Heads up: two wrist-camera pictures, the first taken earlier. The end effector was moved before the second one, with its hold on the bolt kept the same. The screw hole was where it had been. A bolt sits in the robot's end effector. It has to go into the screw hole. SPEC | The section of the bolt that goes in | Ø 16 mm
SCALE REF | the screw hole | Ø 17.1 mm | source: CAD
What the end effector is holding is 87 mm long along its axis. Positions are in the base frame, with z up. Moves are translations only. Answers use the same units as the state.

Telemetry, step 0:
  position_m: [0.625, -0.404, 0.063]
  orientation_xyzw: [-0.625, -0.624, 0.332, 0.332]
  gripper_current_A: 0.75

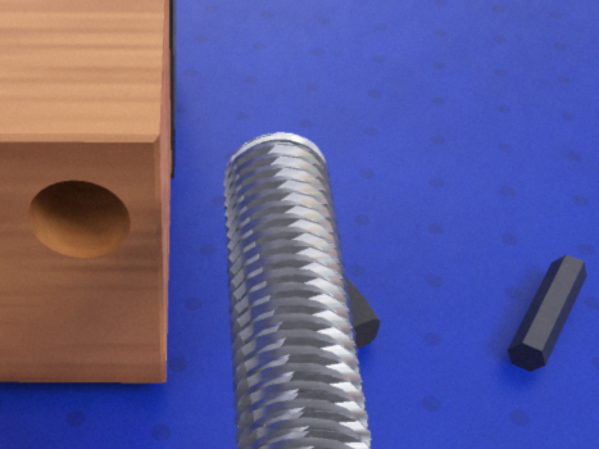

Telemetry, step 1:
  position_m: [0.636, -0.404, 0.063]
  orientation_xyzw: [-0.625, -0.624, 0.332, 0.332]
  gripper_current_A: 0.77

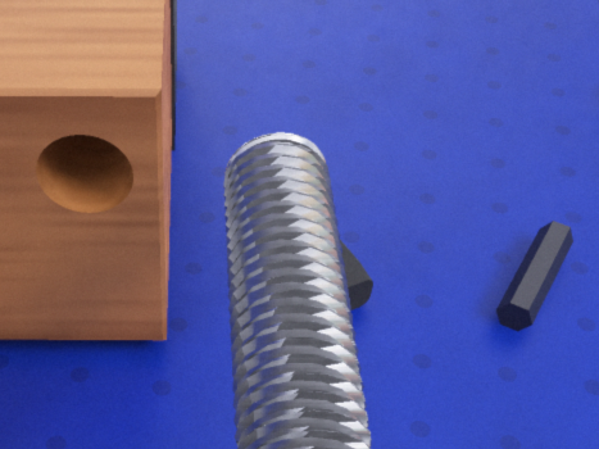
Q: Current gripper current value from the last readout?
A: 0.77 A
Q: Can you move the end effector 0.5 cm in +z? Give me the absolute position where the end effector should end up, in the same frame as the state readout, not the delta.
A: [0.636, -0.404, 0.068]
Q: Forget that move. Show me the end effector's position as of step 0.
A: [0.625, -0.404, 0.063]
